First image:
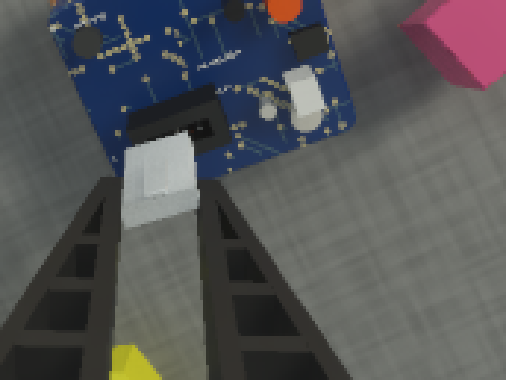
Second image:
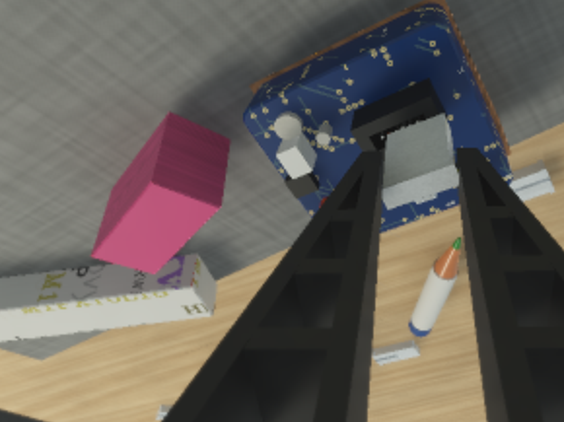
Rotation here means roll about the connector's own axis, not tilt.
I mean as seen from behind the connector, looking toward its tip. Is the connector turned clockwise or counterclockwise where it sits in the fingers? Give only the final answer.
Counterclockwise

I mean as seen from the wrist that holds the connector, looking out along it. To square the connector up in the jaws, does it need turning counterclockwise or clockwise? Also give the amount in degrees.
21 deg clockwise

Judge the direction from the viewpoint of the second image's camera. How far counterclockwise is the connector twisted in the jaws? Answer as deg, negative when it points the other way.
21
